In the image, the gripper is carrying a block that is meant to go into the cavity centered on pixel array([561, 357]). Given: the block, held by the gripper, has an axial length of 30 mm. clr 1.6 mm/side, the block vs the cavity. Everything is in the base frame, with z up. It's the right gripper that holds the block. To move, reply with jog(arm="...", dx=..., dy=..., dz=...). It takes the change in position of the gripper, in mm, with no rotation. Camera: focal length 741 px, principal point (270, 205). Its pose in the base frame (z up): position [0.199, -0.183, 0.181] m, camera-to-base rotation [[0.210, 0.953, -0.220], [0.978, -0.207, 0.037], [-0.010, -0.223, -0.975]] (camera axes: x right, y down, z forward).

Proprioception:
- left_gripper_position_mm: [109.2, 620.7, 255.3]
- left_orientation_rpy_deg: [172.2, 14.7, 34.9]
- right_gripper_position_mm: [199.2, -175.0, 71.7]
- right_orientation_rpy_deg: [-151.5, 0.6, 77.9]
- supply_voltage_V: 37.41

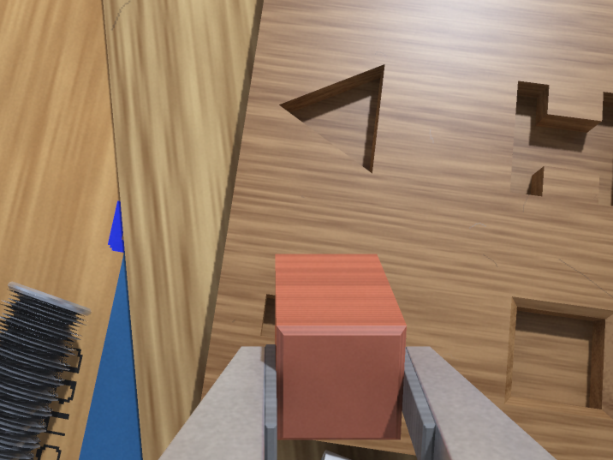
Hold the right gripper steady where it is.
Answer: jog(arm="right", dx=0.0, dy=0.0, dz=0.0)
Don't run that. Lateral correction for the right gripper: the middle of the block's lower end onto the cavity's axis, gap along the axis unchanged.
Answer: jog(arm="right", dx=20.3, dy=52.3, dz=0.0)
